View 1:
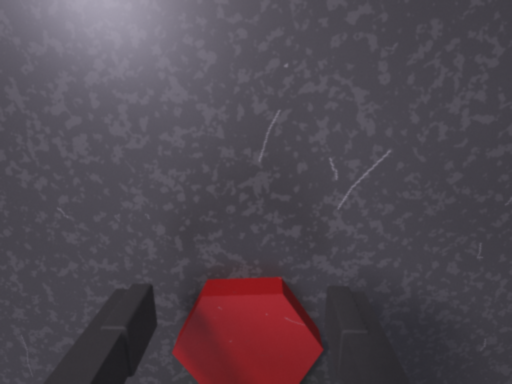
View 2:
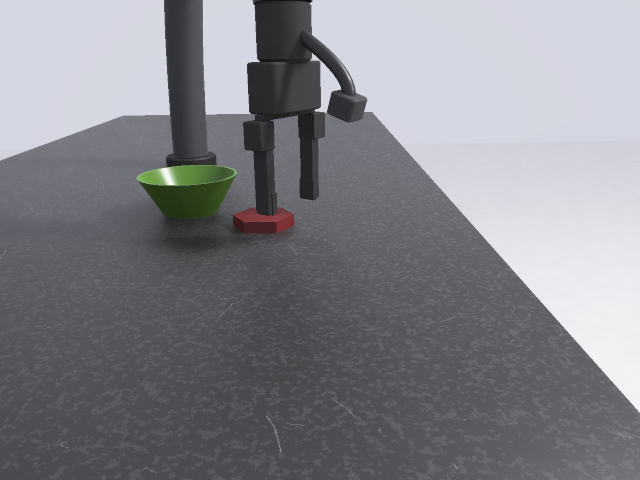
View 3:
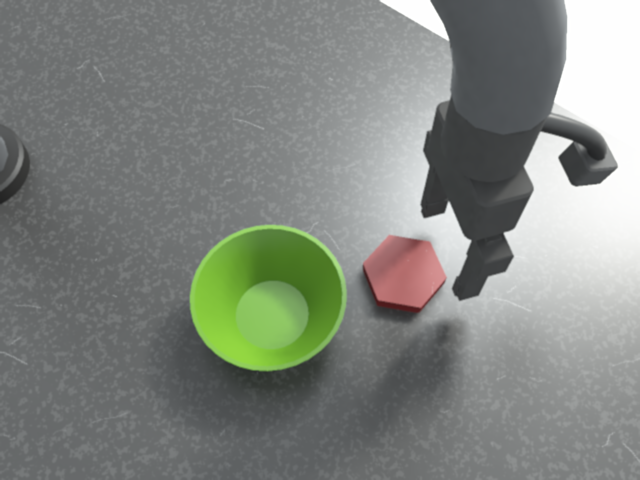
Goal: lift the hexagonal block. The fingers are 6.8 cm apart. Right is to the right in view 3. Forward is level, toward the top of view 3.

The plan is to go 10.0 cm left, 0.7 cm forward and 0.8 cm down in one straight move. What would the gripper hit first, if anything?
The bowl
